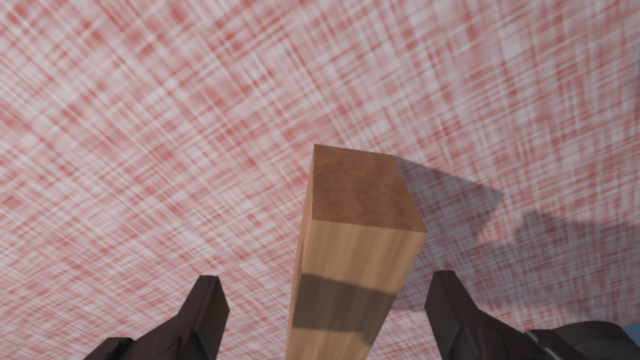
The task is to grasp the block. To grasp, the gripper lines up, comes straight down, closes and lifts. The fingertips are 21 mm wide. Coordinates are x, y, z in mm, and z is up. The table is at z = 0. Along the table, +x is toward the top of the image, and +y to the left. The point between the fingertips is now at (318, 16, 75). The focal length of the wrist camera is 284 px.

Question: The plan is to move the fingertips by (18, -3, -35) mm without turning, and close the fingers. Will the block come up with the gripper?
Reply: Yes

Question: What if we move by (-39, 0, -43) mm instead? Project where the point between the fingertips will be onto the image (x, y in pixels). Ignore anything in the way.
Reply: (323, 267)

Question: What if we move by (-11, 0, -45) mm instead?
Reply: (324, 229)
